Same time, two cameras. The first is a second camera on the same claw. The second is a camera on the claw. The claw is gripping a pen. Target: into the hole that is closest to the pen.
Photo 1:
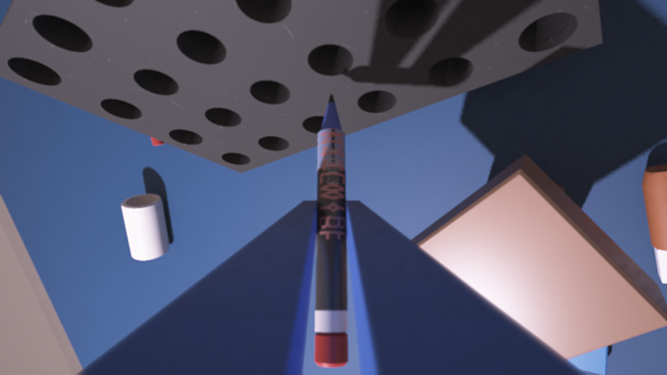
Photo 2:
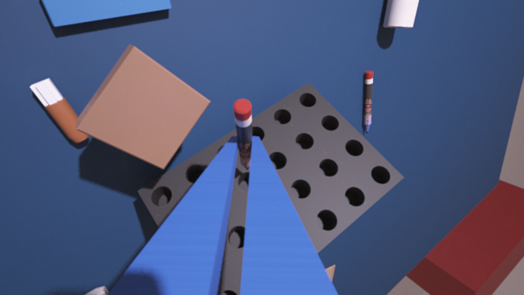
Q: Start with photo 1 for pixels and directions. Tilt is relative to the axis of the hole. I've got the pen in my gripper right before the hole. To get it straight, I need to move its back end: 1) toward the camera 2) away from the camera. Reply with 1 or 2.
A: 1

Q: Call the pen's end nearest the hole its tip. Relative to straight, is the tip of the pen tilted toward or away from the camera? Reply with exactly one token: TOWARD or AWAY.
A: TOWARD

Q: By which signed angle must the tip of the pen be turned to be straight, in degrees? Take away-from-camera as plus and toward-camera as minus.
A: +2.5°

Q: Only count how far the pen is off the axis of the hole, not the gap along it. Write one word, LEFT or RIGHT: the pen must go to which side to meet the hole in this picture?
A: LEFT

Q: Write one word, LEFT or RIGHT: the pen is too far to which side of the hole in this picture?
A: RIGHT

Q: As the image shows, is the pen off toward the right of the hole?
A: Yes

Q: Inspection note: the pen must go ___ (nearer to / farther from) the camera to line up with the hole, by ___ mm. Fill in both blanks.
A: Nearer to, 7.0 mm
